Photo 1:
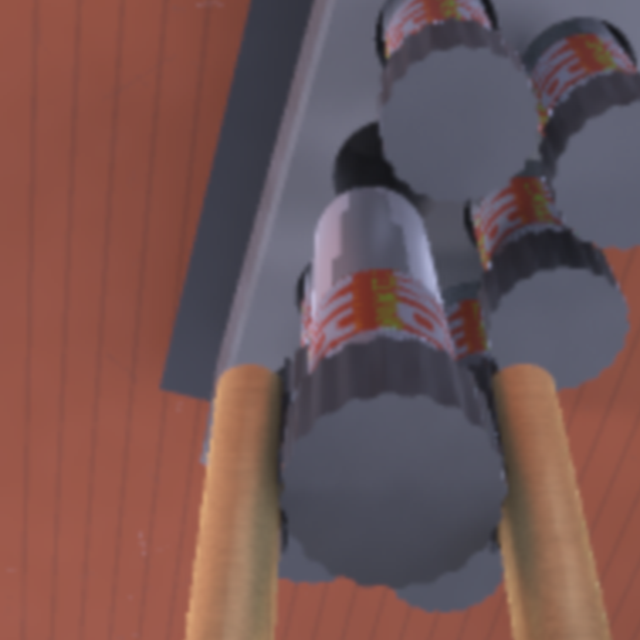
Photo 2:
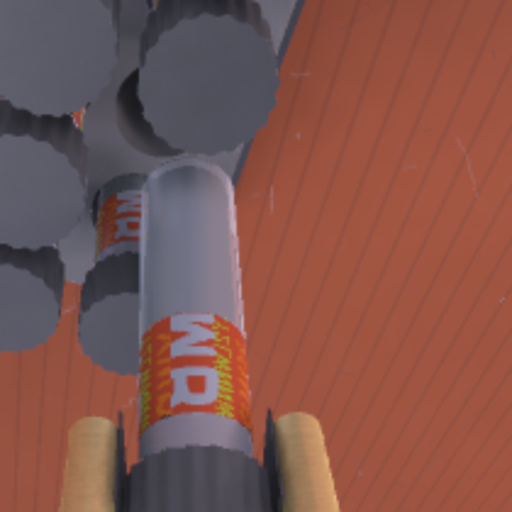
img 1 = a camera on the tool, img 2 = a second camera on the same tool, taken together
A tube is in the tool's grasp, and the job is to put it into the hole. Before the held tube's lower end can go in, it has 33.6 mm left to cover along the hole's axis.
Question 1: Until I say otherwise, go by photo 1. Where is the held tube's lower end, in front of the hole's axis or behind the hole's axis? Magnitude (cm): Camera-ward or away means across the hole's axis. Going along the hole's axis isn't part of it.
In front, 0.21 cm
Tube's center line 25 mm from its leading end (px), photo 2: (189, 278)
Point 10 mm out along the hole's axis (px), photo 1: (391, 195)
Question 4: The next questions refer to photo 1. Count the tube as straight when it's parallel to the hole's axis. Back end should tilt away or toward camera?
away
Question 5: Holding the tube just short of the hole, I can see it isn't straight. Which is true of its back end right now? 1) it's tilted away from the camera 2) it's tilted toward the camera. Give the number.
2
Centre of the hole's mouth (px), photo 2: (163, 111)
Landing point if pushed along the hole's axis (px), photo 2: (183, 117)
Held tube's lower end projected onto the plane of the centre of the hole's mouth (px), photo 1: (366, 168)
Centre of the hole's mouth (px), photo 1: (389, 175)
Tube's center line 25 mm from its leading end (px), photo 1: (374, 289)
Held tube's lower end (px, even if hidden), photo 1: (370, 240)
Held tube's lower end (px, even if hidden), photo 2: (187, 194)
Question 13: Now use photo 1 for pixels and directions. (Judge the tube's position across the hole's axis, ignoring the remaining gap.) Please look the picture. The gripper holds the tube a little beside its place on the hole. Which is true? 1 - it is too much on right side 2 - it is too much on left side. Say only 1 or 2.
2
